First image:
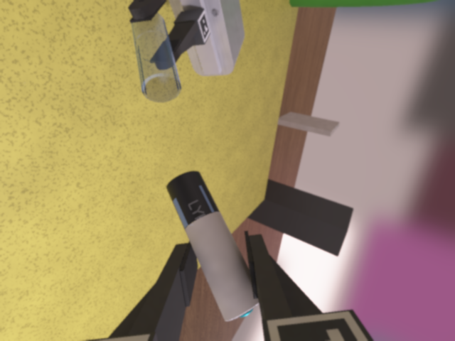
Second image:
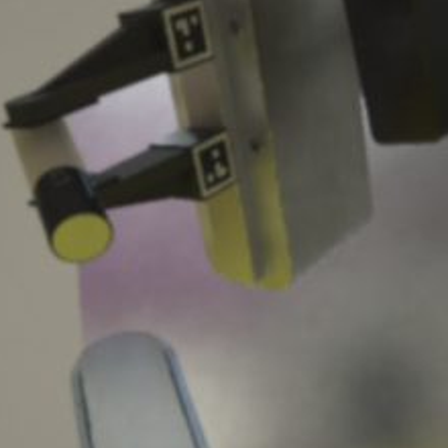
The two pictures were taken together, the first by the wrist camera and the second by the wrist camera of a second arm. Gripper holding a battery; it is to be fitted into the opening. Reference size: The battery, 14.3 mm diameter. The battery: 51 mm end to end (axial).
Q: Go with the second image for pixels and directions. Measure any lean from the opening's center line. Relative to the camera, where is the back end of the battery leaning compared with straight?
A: Toward the camera

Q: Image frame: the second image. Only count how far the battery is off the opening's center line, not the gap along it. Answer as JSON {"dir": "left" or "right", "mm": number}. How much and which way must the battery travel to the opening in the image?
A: {"dir": "right", "mm": 2.1}

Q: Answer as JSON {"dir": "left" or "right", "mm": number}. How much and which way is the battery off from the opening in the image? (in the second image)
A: {"dir": "left", "mm": 2.1}

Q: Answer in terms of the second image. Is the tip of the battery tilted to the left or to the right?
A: The tip is tilted to the right.

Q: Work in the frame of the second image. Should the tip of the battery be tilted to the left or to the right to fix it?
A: The tip should be tilted to the left.
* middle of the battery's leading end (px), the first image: (183, 180)
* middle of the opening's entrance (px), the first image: (161, 89)
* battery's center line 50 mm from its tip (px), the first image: (244, 309)
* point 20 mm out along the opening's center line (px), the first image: (168, 123)
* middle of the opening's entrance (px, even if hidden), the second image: (125, 374)
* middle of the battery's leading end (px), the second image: (82, 238)
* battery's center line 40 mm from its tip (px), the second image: (43, 142)
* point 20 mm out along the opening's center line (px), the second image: (109, 307)
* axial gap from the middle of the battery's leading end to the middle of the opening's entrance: 47.3 mm
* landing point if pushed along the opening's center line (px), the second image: (112, 375)
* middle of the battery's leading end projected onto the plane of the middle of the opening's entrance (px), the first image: (164, 92)

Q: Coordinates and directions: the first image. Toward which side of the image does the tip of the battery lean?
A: Left

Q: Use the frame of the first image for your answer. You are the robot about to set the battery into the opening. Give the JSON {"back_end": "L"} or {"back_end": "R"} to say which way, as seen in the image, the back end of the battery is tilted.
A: {"back_end": "R"}

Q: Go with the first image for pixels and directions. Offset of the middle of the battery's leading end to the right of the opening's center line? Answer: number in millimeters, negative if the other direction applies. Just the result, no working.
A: 1.0

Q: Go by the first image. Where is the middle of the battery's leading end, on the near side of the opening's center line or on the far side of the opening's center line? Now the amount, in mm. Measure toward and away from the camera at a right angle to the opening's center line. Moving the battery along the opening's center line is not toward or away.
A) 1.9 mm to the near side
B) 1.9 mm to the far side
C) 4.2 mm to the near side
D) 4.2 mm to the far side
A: B
